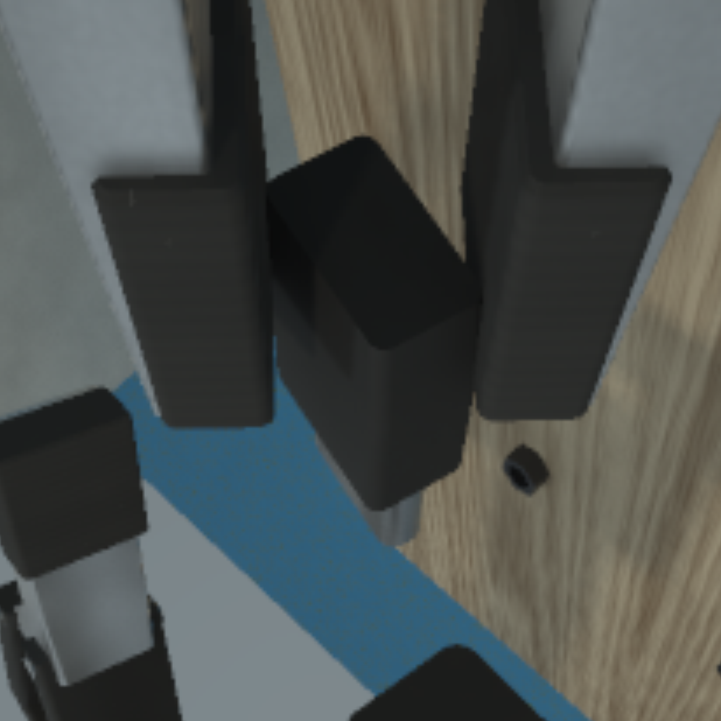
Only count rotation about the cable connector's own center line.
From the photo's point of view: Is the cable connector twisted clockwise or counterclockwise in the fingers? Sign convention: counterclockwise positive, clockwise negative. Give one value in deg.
+29
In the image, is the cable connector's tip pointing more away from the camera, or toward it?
away
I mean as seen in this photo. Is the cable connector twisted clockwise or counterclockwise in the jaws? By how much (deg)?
29 degrees counterclockwise
